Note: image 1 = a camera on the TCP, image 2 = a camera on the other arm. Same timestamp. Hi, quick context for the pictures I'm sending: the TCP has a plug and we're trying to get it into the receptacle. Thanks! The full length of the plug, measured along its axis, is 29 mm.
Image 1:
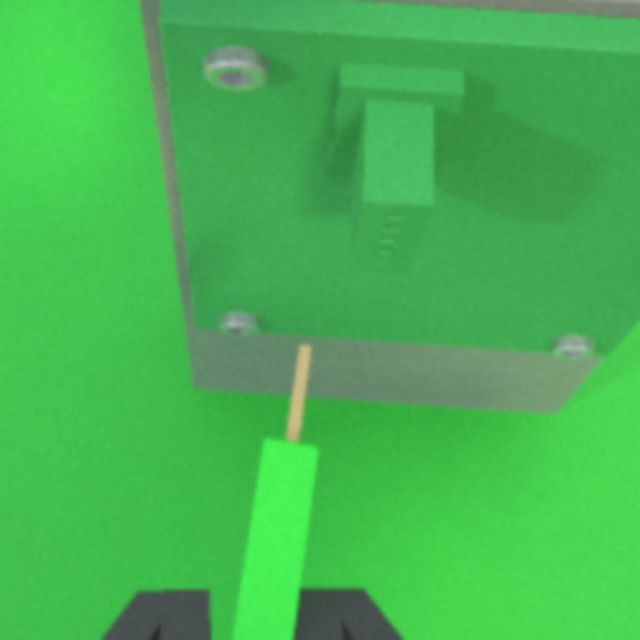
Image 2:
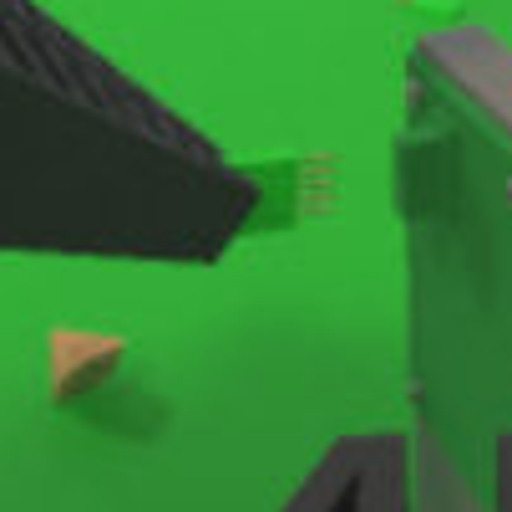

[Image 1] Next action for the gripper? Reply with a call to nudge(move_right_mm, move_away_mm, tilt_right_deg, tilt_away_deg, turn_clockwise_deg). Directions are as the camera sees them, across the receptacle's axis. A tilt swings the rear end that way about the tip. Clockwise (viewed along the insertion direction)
nudge(6.0, -1.1, 5, 5, 0)

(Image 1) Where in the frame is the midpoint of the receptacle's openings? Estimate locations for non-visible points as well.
[388, 239]

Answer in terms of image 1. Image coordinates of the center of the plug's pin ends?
[302, 372]

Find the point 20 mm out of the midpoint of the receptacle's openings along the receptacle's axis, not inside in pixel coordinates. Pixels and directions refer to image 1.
[383, 523]

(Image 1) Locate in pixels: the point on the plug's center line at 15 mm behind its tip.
[270, 593]

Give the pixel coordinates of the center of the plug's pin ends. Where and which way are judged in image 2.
[333, 183]

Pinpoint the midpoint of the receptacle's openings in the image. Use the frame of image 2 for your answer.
[398, 178]

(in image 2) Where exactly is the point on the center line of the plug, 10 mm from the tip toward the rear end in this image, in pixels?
[279, 190]

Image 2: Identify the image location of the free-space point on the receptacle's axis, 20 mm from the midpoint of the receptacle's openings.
[292, 207]

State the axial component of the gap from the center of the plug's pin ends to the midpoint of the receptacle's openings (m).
0.010 m

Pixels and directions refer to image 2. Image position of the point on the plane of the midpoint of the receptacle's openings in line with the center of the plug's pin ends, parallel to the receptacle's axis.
[384, 169]

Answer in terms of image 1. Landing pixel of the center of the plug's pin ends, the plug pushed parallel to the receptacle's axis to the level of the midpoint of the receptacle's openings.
[309, 240]
